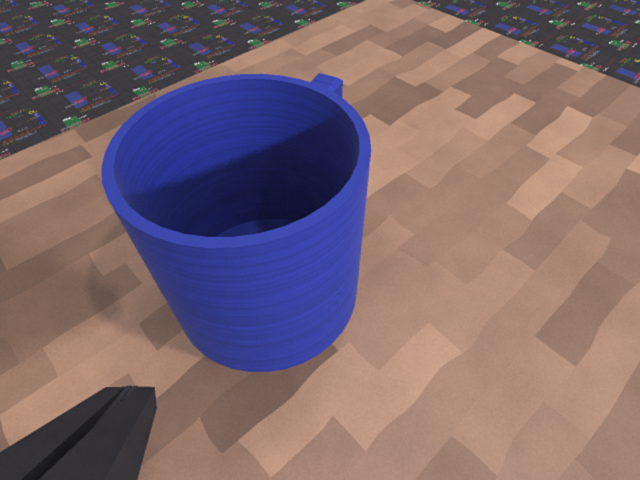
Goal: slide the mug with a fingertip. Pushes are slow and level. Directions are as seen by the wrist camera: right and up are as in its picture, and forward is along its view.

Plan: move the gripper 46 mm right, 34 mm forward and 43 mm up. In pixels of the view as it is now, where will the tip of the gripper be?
[296, 245]

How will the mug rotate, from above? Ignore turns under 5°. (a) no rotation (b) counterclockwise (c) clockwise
b

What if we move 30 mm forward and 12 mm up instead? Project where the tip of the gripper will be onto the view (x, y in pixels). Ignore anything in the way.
[170, 331]

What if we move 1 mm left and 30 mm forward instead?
[166, 364]

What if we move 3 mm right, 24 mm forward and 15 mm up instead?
[172, 327]
